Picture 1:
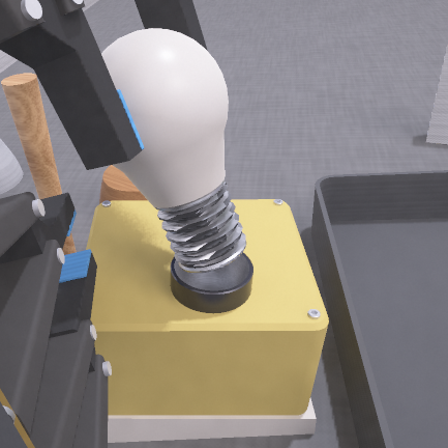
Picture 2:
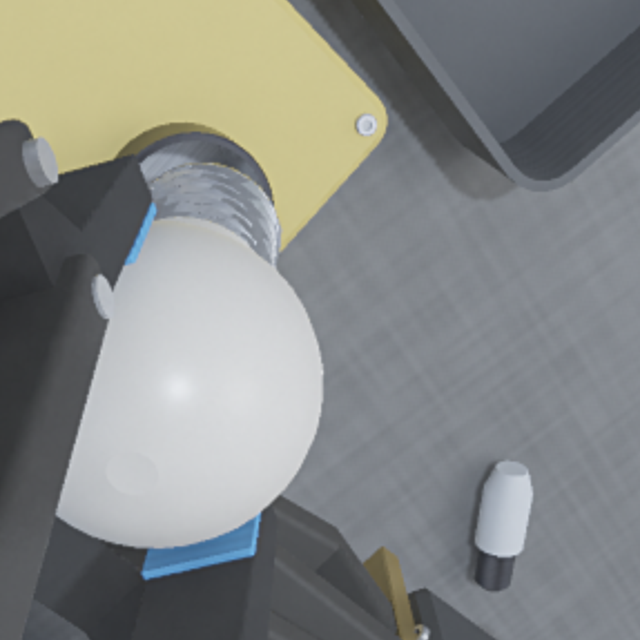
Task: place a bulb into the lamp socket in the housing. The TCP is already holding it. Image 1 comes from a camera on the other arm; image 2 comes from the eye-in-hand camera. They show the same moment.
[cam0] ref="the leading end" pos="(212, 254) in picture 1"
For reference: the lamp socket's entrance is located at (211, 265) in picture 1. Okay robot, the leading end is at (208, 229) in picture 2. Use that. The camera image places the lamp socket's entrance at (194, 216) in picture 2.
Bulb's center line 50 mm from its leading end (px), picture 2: (164, 368)
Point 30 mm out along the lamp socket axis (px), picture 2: (240, 264)
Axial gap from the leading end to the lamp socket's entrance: 6.2 mm
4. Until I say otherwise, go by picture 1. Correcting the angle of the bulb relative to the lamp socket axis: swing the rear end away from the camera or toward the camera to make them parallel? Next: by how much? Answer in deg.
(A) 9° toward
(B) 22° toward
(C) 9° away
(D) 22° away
A
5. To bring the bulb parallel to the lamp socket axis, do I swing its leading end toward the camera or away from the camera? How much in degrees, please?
Away, 9°
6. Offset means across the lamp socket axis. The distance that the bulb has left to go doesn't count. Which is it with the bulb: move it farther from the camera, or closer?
Move it farther from the camera, 1.1 mm.
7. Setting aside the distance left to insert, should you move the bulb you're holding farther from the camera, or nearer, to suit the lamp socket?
Farther
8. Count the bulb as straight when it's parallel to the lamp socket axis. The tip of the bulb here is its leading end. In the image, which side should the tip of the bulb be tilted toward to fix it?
Left
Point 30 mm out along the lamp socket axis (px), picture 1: (215, 193)
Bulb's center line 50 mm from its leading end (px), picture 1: (160, 120)
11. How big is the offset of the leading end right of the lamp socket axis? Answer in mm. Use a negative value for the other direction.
0.2
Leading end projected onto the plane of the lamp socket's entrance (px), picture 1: (212, 267)
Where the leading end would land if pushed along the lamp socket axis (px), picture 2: (199, 220)
